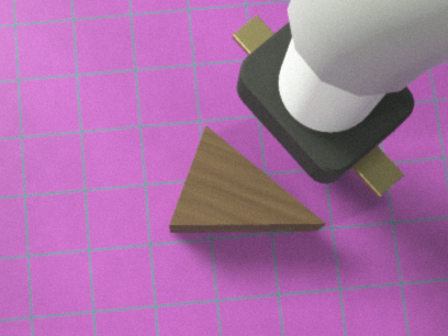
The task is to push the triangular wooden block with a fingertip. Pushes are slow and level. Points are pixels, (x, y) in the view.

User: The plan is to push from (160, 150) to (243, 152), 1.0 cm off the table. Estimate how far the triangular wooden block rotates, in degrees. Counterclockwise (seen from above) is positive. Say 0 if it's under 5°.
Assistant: -47
